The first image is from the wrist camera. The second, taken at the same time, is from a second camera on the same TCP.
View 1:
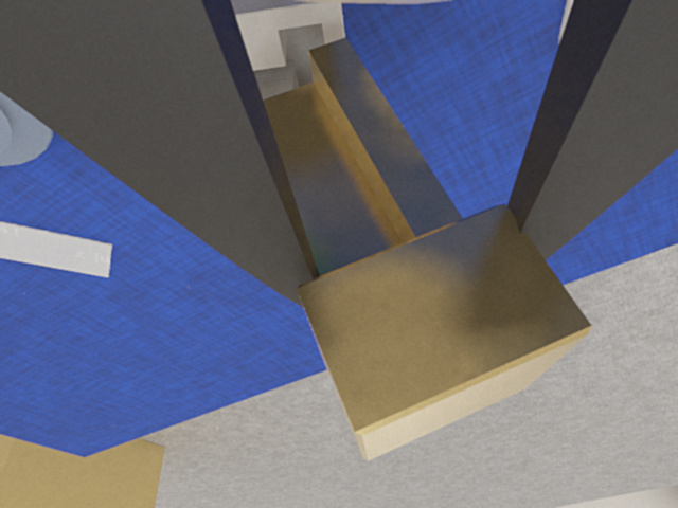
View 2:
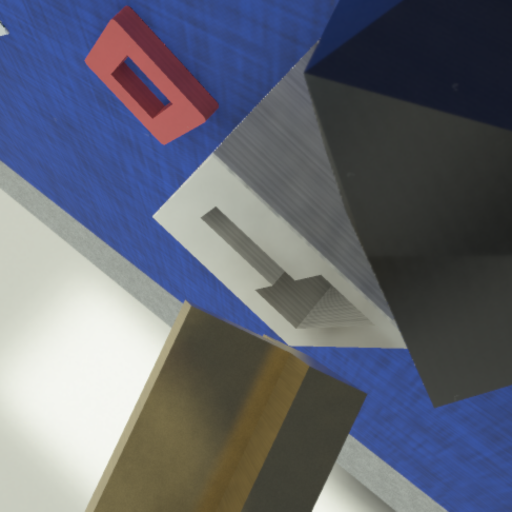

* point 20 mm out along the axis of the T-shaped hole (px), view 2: (211, 336)
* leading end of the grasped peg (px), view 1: (299, 100)
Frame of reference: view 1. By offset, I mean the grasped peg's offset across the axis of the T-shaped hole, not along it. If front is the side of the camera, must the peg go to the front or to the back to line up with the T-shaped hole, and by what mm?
To the back, 2.3 mm.
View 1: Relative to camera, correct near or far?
Far
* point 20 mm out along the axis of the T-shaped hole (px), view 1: (275, 117)
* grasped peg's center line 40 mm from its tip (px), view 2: (182, 504)
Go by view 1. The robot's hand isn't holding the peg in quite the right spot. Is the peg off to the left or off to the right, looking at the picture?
It's off to the right.
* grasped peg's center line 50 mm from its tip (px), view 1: (360, 216)
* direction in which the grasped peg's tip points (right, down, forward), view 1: [-0.38, -0.80, 0.46]
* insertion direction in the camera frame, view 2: [0.67, -0.71, 0.22]
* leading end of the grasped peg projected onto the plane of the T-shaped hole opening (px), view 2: (296, 294)
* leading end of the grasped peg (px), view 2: (261, 337)
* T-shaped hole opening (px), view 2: (268, 269)
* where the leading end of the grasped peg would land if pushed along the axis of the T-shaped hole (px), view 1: (299, 79)
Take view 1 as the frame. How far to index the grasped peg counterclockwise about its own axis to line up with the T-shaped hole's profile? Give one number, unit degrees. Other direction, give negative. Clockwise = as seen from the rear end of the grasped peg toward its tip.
0
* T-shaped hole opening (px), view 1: (276, 84)
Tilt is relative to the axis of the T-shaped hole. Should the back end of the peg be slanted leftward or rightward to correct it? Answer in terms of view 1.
It should be slanted leftward.
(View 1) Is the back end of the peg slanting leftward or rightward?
It slants rightward.
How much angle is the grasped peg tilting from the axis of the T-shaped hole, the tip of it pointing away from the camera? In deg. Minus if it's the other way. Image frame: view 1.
-8
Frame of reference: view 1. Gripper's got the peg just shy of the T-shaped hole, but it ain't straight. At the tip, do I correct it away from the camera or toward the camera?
Away
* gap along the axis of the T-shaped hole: 1.26 cm
